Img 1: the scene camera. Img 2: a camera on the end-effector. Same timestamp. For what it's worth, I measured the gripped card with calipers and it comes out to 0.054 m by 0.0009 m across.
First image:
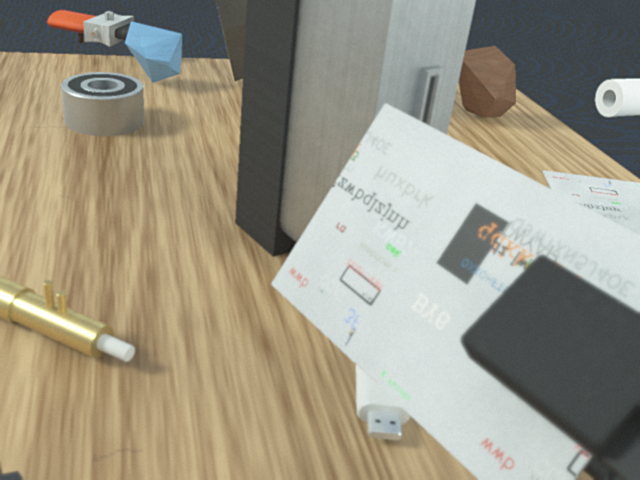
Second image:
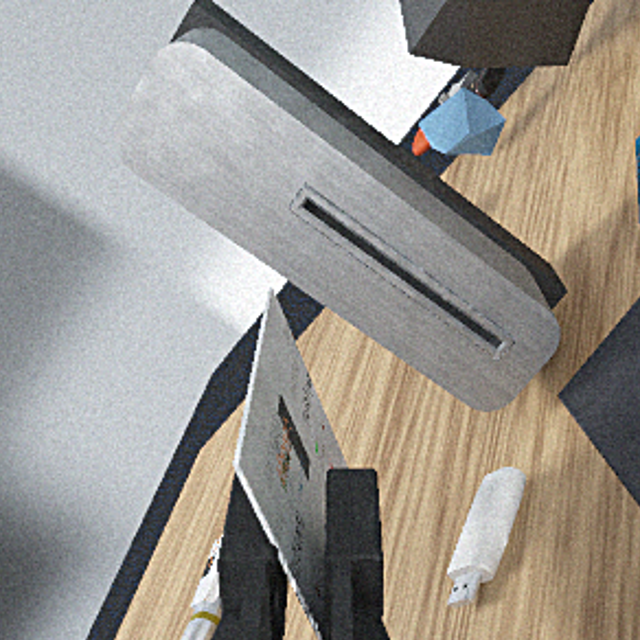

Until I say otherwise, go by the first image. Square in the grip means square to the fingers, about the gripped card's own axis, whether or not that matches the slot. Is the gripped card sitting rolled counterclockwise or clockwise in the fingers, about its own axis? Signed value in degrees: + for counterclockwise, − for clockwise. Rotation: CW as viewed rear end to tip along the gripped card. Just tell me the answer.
20
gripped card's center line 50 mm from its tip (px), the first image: (472, 299)
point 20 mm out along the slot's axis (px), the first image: (467, 202)
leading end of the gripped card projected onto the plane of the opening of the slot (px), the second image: (315, 388)

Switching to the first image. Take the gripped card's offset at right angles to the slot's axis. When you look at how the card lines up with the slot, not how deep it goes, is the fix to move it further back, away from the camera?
Yes

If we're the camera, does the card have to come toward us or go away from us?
away from us
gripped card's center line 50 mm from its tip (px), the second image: (309, 496)

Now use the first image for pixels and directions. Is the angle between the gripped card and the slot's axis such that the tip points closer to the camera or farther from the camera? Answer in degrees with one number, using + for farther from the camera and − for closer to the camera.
0

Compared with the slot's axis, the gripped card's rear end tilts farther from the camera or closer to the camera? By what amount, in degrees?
0°
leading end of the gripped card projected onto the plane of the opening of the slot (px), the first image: (321, 191)
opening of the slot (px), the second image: (406, 277)
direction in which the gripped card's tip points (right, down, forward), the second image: [0.00, -0.51, 0.86]
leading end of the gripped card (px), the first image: (327, 195)
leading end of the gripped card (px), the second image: (315, 392)
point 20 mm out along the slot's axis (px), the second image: (411, 306)

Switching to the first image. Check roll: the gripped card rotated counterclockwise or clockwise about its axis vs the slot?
clockwise

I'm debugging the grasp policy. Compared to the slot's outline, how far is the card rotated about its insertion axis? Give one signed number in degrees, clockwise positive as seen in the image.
33°
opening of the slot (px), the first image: (416, 172)
